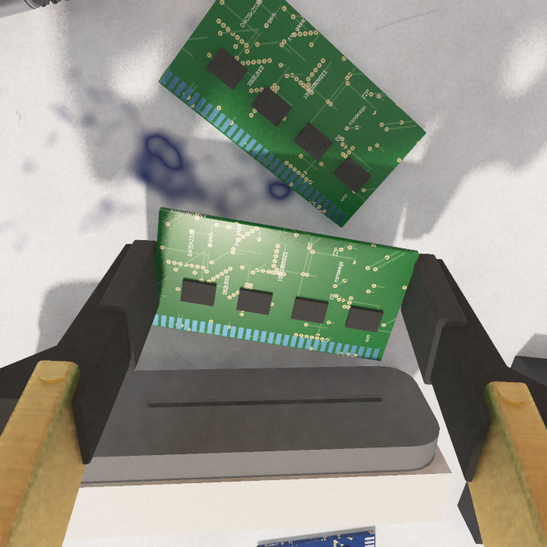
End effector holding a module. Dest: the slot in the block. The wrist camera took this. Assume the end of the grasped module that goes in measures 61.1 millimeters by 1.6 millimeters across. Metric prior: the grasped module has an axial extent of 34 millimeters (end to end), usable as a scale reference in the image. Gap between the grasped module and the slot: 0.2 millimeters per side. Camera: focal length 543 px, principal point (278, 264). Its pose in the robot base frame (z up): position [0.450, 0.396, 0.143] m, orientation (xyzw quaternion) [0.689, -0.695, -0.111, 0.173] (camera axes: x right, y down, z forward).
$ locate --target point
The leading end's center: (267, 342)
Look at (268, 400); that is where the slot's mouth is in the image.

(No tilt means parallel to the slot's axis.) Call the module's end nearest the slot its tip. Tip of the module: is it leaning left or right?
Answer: Left.
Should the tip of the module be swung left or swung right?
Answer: It should be swung right.
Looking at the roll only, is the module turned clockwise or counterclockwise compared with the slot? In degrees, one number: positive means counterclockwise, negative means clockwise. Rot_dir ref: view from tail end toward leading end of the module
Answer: -5.7
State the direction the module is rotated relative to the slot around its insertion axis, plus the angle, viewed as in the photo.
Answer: clockwise, 5.7°
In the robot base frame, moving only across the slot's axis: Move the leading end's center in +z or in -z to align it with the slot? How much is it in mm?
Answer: +z, 6 mm
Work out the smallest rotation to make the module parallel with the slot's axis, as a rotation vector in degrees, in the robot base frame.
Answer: [0, 9, 7]
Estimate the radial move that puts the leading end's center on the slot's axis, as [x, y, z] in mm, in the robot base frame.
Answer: [0.0, -0.1, 6.1]
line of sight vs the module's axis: 51.2 deg
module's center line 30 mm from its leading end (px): (288, 243)
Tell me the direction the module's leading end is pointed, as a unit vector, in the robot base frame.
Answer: [-0.98, 0.15, -0.15]
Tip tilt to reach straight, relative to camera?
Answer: 8.0° toward the camera.
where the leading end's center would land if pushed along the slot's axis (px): (266, 386)
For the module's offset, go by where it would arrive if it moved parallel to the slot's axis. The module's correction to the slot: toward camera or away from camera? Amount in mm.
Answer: Toward camera, 6 mm.
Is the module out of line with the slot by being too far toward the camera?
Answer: No
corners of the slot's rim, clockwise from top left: (152, 401), (378, 395), (380, 400), (151, 405)
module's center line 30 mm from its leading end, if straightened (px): (271, 235)
